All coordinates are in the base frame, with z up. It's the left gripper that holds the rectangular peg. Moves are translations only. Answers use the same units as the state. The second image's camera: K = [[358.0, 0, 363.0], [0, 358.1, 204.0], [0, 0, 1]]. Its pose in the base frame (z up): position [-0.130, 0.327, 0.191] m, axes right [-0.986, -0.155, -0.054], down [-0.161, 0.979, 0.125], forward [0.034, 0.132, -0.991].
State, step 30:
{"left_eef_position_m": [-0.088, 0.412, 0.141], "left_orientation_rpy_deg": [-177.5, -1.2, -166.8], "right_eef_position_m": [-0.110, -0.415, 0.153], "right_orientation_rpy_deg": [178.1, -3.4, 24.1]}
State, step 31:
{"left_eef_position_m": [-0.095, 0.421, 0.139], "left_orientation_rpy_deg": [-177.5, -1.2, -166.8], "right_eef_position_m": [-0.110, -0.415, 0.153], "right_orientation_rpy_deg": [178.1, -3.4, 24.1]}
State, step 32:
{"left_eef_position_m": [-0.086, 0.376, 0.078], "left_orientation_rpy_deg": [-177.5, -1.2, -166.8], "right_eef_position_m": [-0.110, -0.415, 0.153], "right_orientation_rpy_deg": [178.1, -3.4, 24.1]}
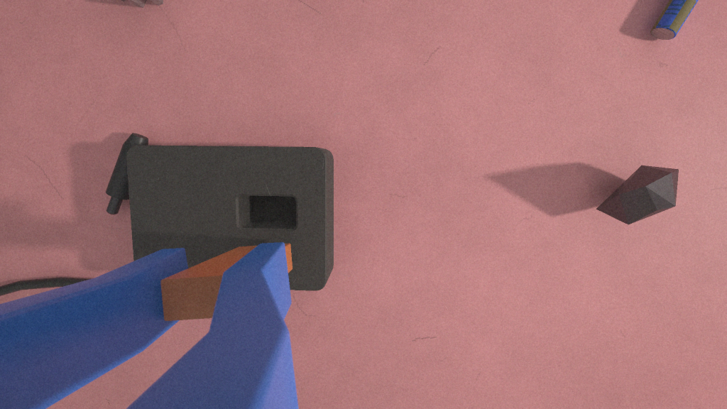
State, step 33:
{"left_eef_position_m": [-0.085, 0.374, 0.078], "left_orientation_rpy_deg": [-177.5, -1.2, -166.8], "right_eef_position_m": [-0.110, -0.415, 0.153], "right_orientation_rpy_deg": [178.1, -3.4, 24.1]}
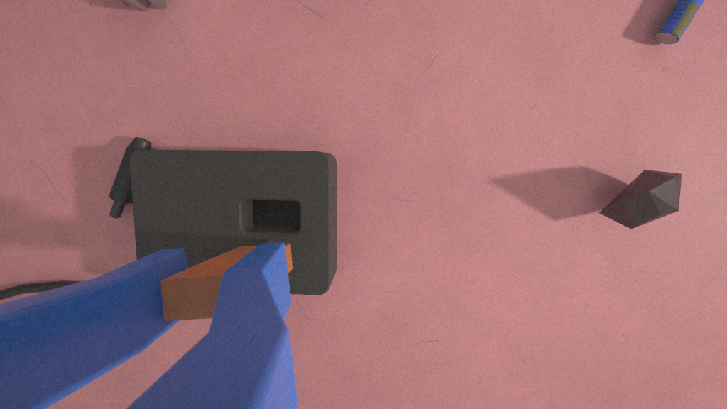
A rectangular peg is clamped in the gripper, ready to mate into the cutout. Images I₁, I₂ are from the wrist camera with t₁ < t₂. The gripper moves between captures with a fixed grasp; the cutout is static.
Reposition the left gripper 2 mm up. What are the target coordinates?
[-0.085, 0.374, 0.080]
